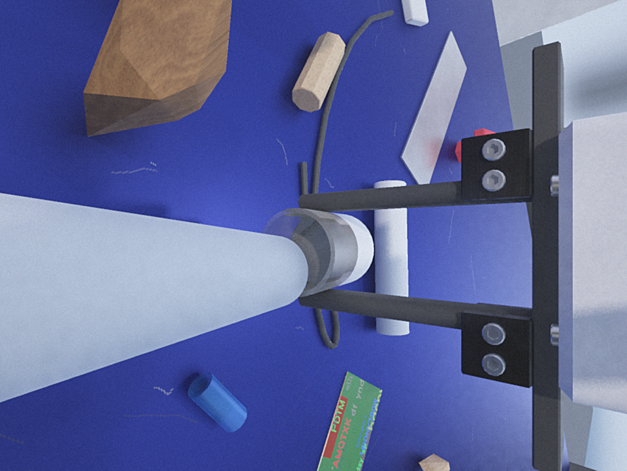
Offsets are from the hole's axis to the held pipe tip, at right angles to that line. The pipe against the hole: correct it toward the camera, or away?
toward the camera
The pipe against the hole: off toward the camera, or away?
away
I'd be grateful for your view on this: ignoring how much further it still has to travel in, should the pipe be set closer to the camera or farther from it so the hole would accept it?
closer
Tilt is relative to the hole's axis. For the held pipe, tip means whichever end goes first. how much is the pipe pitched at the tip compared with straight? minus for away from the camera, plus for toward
-10°
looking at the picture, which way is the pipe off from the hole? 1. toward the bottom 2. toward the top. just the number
1
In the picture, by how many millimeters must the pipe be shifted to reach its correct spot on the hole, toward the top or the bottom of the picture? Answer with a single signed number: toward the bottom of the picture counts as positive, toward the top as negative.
-5.5 mm
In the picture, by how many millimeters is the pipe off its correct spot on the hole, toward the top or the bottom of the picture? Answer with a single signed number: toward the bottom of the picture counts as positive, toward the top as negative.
+5.5 mm
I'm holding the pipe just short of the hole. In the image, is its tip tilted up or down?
Down
